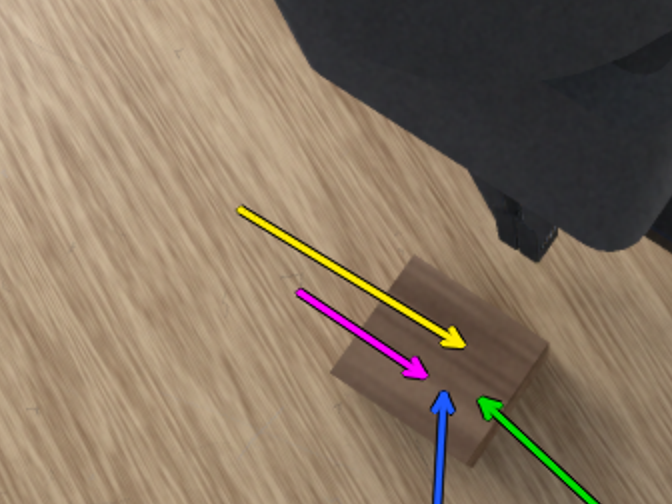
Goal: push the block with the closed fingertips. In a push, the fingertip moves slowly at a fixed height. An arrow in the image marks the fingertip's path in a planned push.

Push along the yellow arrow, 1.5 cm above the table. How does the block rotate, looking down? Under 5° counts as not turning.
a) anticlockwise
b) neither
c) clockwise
c
